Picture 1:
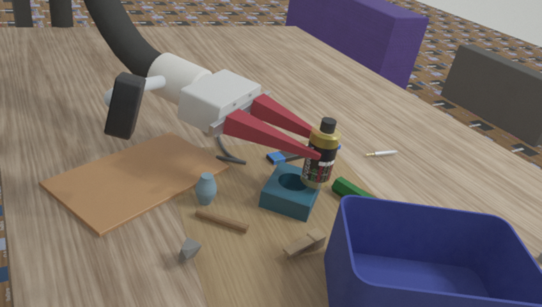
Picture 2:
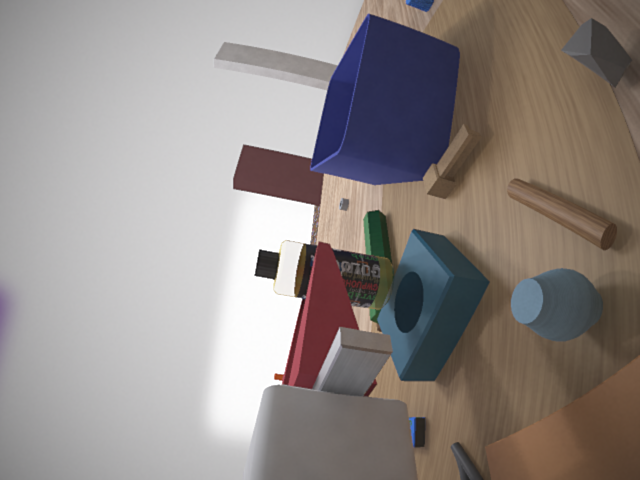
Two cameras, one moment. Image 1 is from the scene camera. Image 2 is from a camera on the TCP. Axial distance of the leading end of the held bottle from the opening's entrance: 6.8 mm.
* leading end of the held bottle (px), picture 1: [314, 181]
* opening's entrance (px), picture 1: [293, 181]
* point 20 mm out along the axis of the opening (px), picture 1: [296, 167]
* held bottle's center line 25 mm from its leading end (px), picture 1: [318, 162]
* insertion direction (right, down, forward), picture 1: [-0.15, 0.84, 0.52]
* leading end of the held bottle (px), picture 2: [384, 284]
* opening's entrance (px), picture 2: [407, 302]
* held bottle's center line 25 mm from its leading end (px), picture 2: [345, 278]
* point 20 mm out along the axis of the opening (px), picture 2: [374, 297]
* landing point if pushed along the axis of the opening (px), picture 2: [394, 285]
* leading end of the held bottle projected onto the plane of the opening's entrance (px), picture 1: [312, 186]
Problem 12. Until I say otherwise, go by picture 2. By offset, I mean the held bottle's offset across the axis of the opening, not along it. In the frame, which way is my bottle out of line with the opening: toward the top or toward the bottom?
top
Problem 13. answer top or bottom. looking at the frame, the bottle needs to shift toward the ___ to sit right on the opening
bottom
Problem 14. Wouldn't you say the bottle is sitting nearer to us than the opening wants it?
No
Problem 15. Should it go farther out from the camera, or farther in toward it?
Farther in toward the camera, 21 mm.
